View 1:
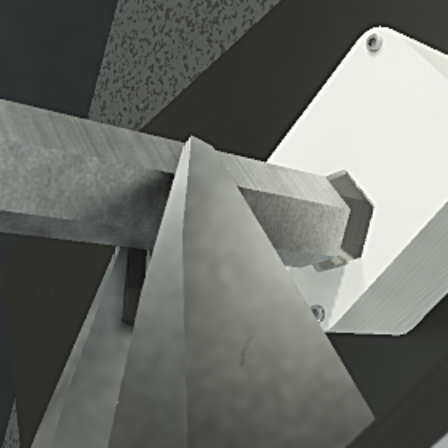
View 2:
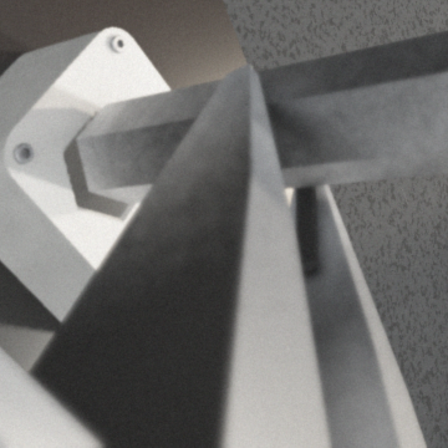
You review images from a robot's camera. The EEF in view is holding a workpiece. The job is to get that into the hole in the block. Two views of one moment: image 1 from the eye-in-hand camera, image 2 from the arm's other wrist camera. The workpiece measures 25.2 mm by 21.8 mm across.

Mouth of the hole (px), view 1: (331, 221)
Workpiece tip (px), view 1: (312, 222)
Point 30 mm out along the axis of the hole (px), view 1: (251, 206)
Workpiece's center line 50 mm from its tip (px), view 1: (166, 196)
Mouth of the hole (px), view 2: (109, 166)
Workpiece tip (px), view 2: (117, 154)
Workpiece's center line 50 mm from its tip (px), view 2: (275, 129)
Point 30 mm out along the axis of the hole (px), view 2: (195, 154)
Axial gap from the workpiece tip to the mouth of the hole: 4 mm
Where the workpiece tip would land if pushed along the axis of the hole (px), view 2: (106, 156)
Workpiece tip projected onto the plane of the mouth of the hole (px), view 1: (323, 224)
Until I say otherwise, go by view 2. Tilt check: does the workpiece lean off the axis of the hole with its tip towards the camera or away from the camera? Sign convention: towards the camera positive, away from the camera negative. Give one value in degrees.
0
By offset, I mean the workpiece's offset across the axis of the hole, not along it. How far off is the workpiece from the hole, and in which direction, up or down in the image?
3 mm up
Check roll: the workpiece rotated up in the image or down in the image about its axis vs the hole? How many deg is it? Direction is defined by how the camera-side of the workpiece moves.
0 deg
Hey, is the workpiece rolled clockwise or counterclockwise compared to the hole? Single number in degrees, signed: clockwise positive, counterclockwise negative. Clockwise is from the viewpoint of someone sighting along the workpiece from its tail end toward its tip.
0
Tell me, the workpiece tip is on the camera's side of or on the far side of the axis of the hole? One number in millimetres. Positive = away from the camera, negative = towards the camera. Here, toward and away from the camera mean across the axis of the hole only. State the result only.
0
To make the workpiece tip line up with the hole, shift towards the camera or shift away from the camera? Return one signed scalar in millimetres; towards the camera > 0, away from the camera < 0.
0
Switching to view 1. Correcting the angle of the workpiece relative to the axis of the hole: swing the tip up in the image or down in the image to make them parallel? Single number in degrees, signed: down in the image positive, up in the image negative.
0
